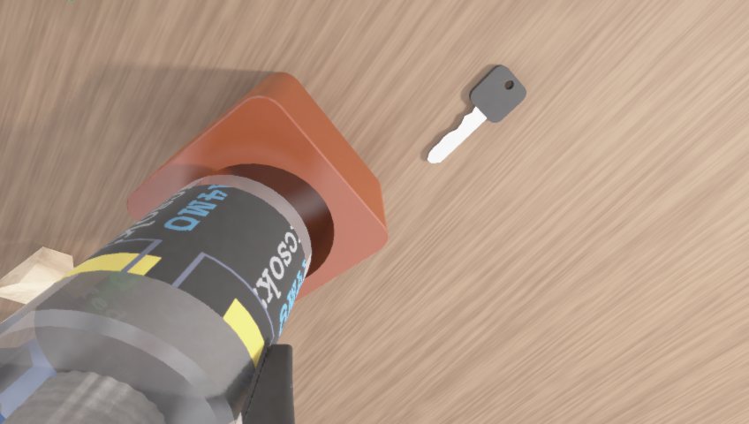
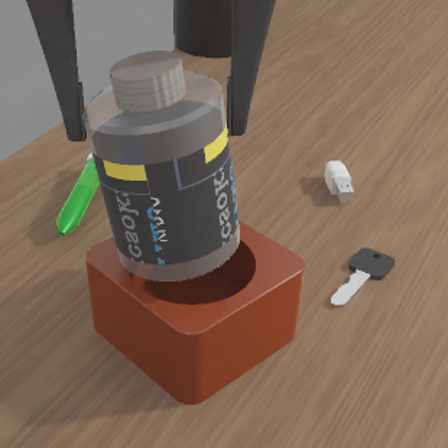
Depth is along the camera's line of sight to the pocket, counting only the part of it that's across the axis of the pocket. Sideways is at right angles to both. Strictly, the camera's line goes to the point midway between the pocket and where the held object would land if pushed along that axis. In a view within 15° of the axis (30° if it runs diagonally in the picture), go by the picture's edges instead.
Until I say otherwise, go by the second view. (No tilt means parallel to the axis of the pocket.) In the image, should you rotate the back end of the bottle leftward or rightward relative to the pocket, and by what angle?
Rightward, 9°

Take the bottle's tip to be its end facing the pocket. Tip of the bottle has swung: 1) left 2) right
2

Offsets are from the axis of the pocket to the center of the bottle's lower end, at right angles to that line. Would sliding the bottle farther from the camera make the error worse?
Yes

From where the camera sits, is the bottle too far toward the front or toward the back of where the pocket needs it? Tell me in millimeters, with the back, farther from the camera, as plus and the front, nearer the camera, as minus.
+0.9 mm

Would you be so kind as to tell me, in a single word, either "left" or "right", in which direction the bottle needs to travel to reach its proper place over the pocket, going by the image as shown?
right

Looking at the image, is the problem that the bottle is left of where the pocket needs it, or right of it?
It's left of it.

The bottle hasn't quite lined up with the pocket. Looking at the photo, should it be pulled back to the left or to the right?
It should be pulled back to the right.

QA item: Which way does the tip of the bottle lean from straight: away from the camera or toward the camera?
The tip leans 2° toward the camera.
